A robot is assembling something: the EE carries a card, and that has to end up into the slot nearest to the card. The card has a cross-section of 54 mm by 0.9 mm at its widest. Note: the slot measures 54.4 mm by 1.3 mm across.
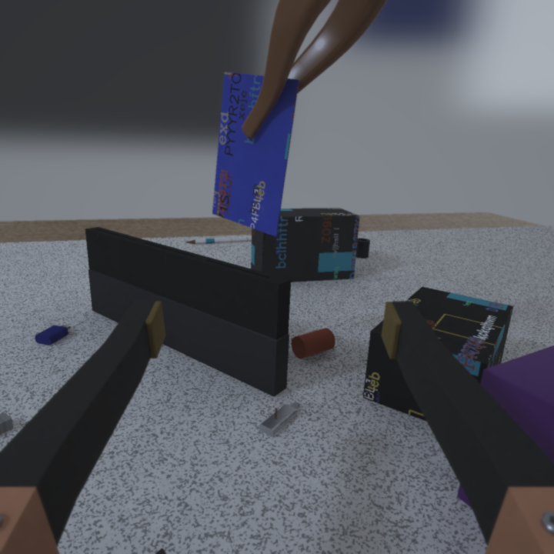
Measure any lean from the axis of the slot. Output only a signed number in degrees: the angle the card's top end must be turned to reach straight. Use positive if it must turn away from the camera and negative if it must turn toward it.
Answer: 4
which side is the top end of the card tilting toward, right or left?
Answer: right
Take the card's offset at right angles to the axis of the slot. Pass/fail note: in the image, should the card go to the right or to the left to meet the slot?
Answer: To the left
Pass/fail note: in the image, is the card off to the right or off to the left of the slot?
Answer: Off to the right
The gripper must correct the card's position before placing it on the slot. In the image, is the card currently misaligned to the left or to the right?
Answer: To the right
